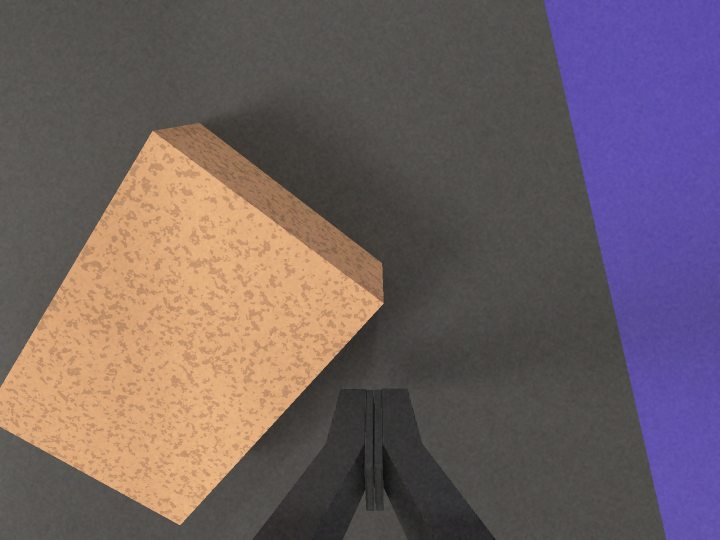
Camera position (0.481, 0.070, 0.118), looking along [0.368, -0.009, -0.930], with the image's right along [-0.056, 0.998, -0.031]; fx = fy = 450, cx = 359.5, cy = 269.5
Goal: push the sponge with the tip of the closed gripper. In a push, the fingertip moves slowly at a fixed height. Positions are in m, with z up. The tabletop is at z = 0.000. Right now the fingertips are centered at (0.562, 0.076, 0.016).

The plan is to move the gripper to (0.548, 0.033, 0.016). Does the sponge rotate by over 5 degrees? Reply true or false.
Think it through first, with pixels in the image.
The push goes from (374, 409) to (219, 356).
In the image, it goes mostly left.
The center of mass is at (189, 337). Projected to the push's height, it's at (184, 343).
The push's line passes through the center of mass.
Pushing left, through the center of mass, slides it with almost no turn.
Answer: false

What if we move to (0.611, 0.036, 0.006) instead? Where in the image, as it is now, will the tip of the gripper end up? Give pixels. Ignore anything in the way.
(247, 498)

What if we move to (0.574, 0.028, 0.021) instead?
(200, 442)

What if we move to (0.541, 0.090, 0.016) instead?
(433, 345)
